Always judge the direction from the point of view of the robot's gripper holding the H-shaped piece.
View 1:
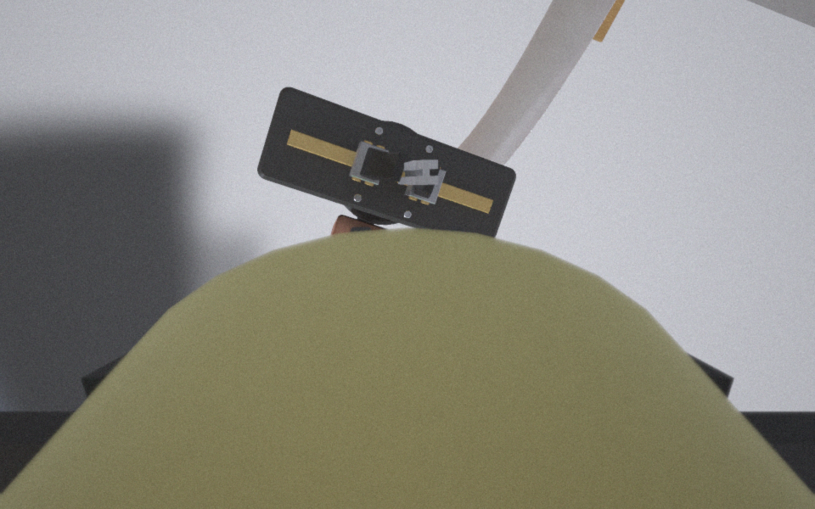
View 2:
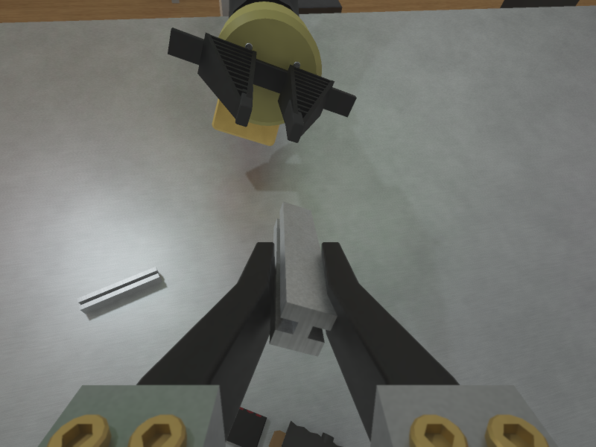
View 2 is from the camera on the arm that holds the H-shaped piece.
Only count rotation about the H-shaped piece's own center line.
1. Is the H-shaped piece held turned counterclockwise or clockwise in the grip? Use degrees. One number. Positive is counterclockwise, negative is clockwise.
-20.0
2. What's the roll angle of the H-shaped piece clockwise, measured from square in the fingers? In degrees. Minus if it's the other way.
20.0
